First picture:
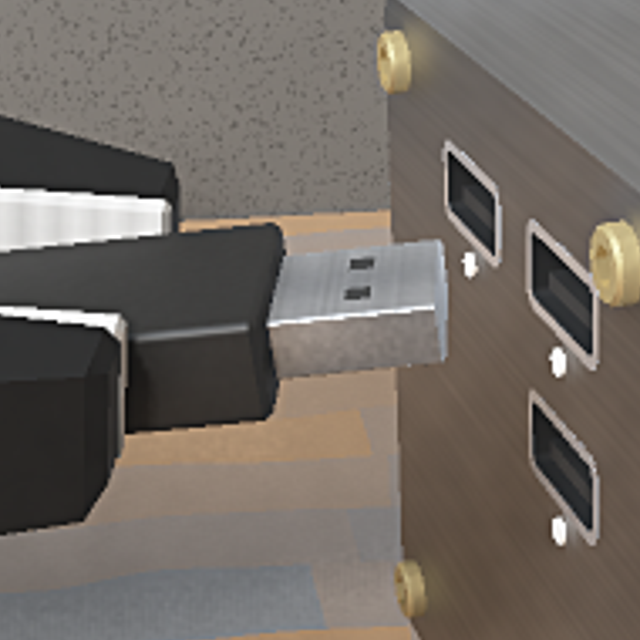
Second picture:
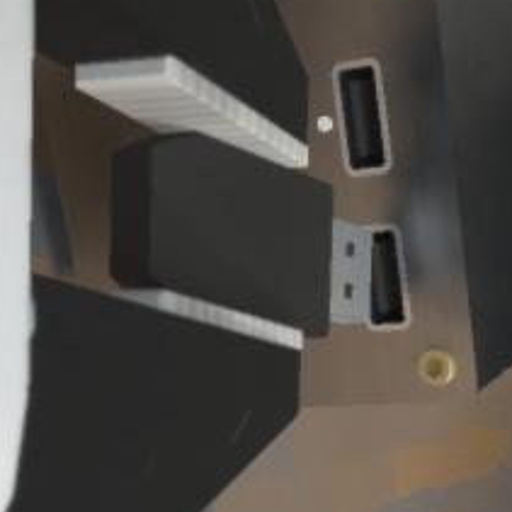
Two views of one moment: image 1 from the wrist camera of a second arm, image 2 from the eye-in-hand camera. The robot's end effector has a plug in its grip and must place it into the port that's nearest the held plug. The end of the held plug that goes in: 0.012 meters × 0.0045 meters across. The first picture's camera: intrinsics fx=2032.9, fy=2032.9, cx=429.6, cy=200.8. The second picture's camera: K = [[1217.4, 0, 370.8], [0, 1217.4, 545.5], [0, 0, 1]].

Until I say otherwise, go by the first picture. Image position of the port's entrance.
(561, 292)
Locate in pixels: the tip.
(443, 299)
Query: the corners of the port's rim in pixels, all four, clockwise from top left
(531, 229), (593, 289), (593, 360), (531, 295)
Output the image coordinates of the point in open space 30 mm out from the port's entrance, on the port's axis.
(144, 348)
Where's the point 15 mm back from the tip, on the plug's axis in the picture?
(236, 320)
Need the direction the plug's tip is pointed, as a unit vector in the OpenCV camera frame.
[0.99, -0.11, -0.07]
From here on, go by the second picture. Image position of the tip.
(357, 277)
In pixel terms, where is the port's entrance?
(382, 278)
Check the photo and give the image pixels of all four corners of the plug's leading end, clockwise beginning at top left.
(344, 233), (373, 230), (370, 322), (341, 323)
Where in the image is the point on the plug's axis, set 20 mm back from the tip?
(270, 252)
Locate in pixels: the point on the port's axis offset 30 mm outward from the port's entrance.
(283, 321)
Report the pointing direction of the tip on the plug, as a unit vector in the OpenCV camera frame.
[0.51, -0.04, 0.86]
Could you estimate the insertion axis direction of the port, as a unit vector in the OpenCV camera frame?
[0.40, -0.36, 0.85]
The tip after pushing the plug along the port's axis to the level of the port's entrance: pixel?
(381, 267)
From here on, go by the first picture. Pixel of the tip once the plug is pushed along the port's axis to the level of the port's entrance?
(553, 284)
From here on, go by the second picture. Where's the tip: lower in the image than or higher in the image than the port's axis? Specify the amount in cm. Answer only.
0.1 cm higher
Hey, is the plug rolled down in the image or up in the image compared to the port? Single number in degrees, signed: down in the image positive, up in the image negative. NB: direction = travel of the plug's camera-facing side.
1
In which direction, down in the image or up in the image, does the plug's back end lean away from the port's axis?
Up
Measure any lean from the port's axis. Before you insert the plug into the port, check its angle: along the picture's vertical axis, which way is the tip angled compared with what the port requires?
Down
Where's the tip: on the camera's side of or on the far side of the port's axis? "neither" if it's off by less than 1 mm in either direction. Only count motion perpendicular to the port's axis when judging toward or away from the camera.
neither
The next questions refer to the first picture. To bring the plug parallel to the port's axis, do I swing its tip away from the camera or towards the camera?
Away
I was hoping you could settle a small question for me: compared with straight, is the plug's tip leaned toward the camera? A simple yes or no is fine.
Yes
